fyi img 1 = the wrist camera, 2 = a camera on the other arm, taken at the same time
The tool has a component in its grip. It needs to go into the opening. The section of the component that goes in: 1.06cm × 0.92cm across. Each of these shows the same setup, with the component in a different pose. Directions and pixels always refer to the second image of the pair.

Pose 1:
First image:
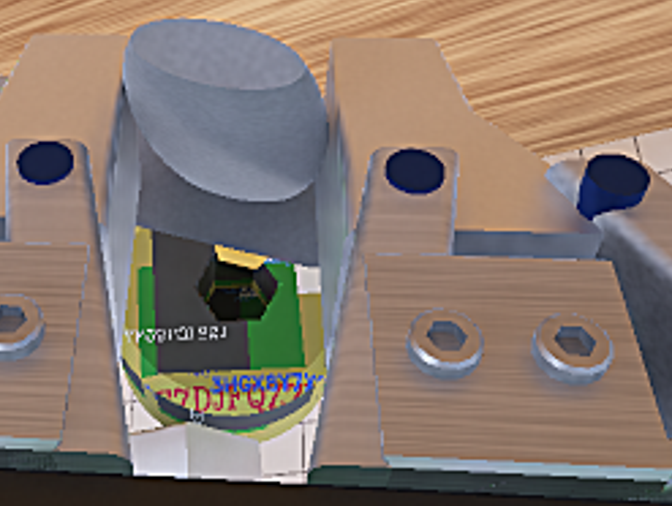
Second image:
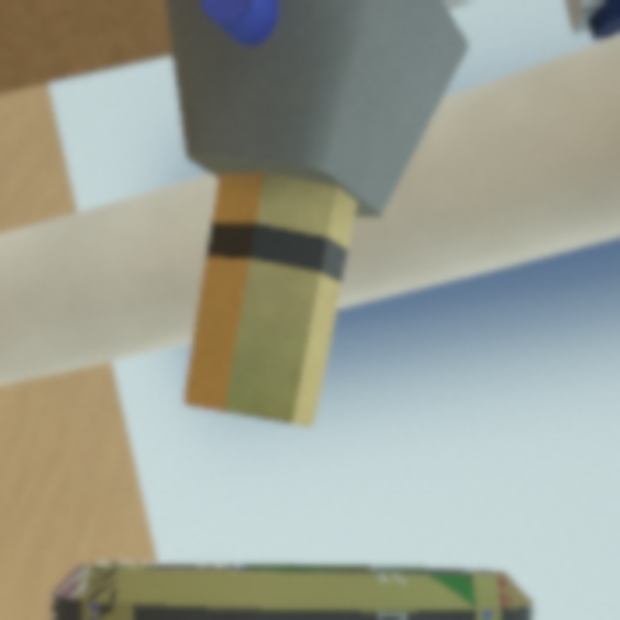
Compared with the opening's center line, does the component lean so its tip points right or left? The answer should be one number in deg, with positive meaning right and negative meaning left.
-9
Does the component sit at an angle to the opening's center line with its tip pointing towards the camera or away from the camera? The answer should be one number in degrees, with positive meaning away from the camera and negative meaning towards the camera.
5
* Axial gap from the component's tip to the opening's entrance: 11 mm

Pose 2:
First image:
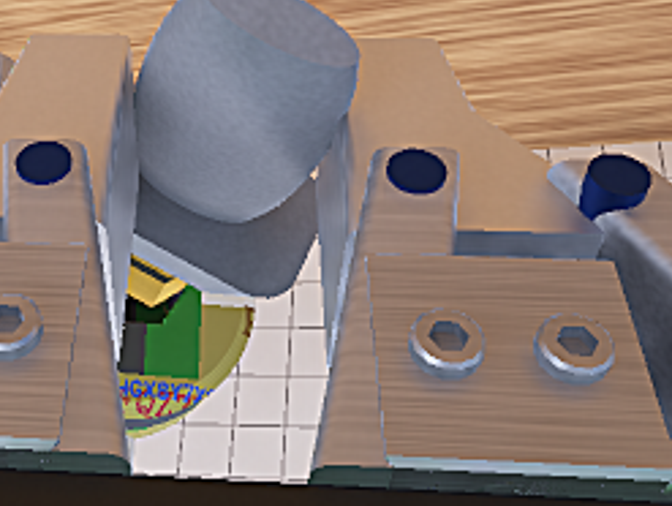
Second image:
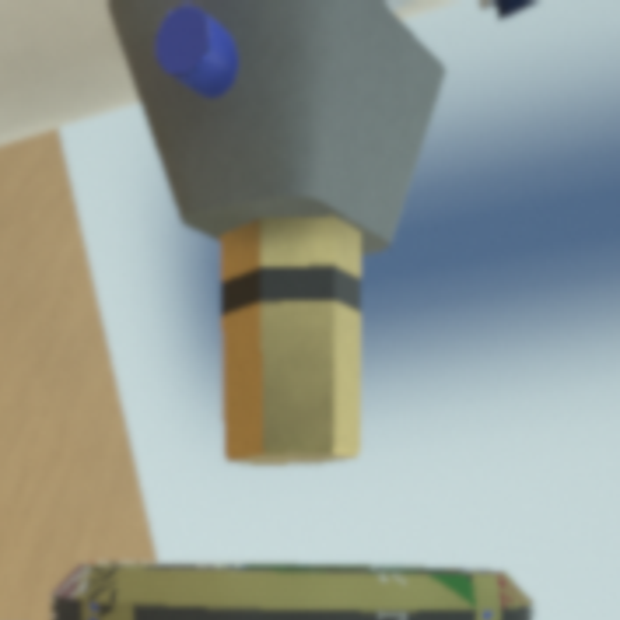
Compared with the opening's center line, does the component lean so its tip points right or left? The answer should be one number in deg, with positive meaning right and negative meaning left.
3
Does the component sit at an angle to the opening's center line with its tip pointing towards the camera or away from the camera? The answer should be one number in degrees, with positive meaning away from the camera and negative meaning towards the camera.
-2
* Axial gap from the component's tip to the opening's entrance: 8 mm

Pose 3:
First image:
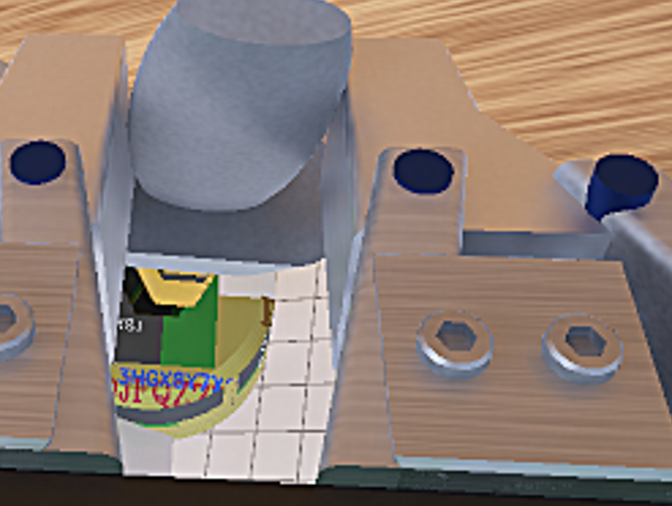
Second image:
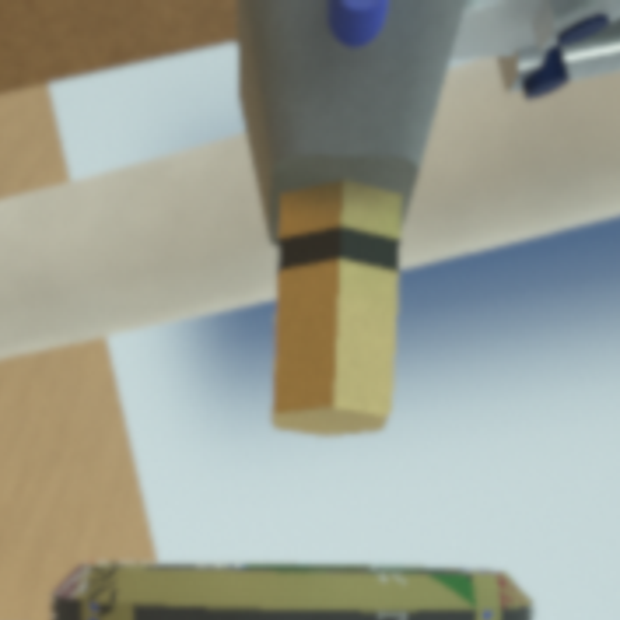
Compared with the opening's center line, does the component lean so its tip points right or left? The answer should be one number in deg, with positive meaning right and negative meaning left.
0
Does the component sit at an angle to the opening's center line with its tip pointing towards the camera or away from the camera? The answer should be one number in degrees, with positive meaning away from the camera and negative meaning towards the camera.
-8
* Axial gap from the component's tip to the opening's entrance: 11 mm

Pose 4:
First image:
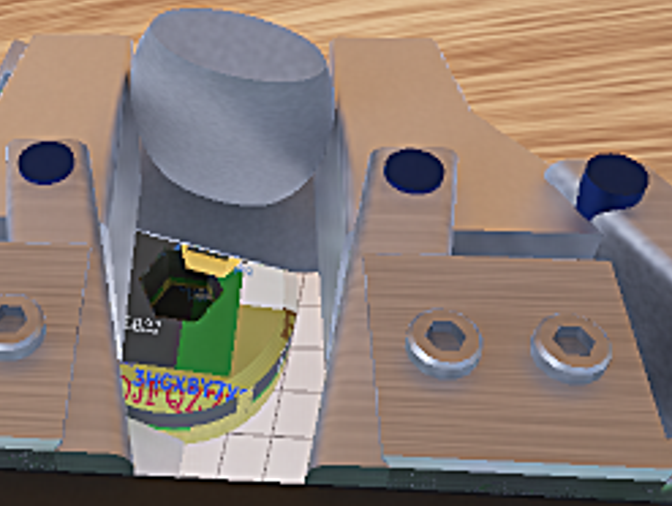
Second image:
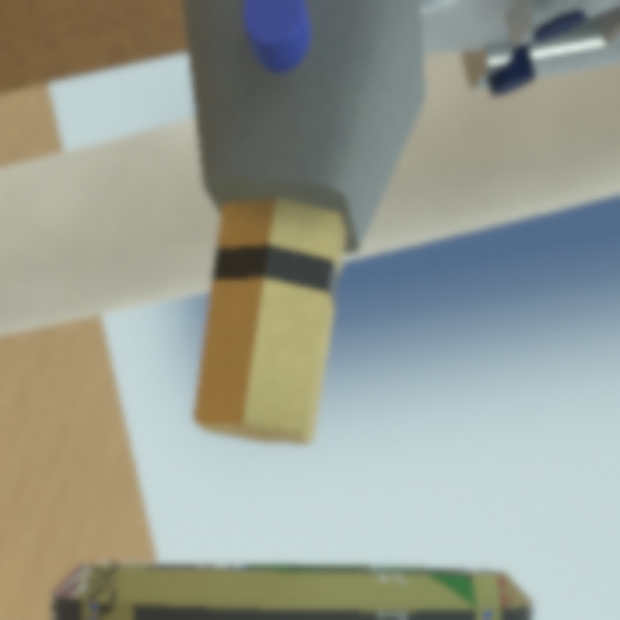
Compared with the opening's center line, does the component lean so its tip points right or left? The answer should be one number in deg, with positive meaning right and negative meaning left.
-7
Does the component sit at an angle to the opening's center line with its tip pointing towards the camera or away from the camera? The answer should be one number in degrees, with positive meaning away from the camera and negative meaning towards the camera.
-3
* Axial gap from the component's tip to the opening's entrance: 10 mm
